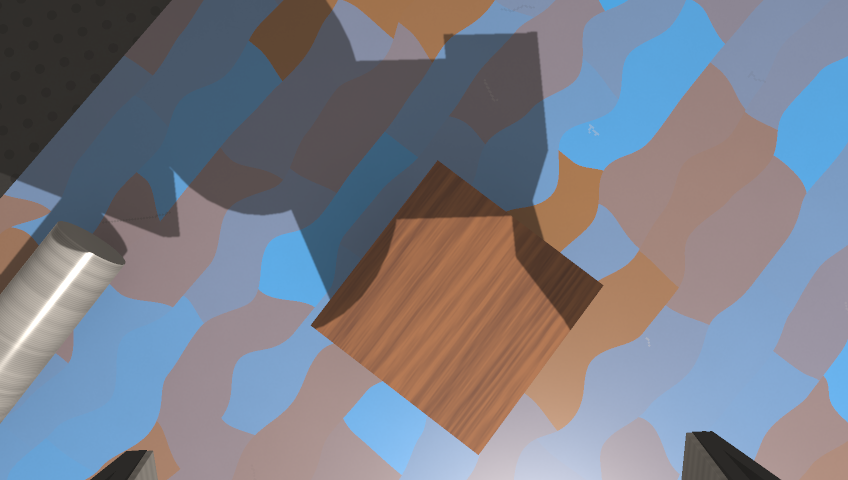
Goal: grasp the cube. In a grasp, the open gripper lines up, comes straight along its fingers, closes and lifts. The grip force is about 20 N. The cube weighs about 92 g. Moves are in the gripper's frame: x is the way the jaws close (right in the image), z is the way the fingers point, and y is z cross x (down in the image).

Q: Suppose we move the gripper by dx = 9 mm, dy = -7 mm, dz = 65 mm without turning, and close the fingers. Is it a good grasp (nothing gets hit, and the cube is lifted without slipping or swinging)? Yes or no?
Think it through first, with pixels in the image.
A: Open fingertips: (273, 318) and (620, 307)
Their height above the table: 36 mm
Way in: clear.
The fingers overlap it by 22 mm from their tips.
Width at the pads: 74 mm
Once gripped, the pads press on it head-on.
Weight: about 92 g
Center of mass: (451, 302)
The pads can hold that.
Answer: Yes
